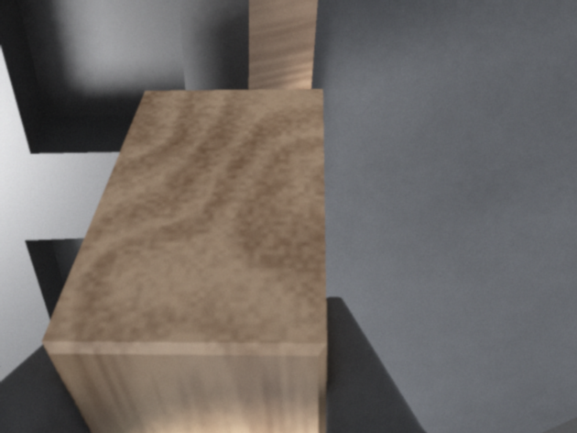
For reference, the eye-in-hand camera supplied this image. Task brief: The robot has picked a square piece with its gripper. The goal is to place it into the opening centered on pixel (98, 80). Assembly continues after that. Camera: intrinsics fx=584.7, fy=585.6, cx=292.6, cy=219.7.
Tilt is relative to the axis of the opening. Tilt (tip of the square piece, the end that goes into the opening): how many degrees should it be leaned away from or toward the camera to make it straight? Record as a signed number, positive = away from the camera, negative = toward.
5.1°

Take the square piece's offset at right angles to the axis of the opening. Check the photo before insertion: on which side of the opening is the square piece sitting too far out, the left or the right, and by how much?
The right, 29.8 mm

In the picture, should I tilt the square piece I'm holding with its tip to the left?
Yes

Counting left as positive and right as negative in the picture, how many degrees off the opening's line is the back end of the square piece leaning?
7.2°

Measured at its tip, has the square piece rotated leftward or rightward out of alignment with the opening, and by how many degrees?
Rightward, 7.2°

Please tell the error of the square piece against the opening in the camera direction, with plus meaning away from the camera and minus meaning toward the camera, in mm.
+5.3 mm

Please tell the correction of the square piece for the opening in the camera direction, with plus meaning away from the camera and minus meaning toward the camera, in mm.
-5.3 mm

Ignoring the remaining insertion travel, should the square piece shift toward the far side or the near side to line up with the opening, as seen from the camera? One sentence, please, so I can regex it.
It should shift toward the near side.

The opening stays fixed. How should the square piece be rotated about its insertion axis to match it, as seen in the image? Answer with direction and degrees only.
clockwise 4.6 degrees
